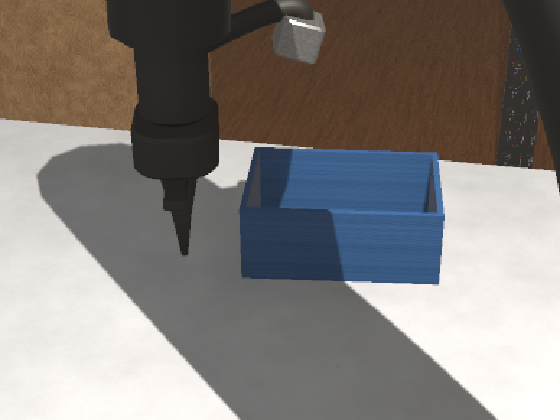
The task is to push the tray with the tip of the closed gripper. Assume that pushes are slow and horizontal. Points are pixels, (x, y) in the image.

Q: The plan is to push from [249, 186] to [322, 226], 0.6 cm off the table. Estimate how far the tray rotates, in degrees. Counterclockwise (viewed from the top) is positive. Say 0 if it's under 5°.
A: 13
